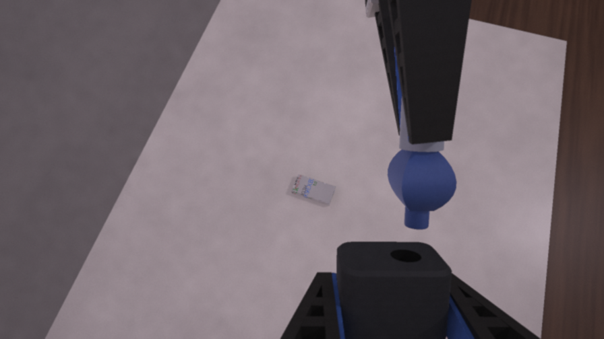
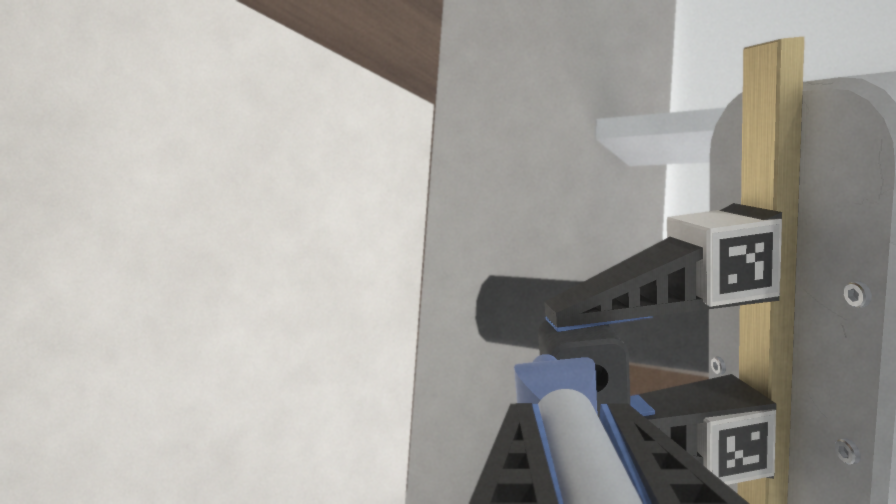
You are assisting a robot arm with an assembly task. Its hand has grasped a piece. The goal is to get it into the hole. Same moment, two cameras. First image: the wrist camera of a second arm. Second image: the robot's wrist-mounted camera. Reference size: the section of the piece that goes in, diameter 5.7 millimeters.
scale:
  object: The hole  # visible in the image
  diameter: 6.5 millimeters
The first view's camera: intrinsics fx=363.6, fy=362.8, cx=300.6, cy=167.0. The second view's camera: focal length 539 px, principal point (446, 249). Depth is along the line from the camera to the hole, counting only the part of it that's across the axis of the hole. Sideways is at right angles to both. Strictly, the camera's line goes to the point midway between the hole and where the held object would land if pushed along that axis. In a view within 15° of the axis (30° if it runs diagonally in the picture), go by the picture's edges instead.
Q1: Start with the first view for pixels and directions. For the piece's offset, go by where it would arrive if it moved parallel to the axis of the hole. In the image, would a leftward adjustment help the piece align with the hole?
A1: Yes

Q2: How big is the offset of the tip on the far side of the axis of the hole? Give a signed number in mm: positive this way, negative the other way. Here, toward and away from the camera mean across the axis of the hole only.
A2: 11.2
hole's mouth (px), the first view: (405, 255)
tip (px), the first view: (416, 225)
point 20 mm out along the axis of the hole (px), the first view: (411, 164)
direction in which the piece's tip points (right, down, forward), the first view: [0.00, 0.98, 0.20]
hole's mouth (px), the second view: (592, 378)
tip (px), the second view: (544, 367)
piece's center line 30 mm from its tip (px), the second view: (580, 456)
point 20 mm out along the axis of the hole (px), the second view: (623, 432)
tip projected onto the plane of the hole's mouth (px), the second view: (542, 360)
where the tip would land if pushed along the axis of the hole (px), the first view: (415, 237)
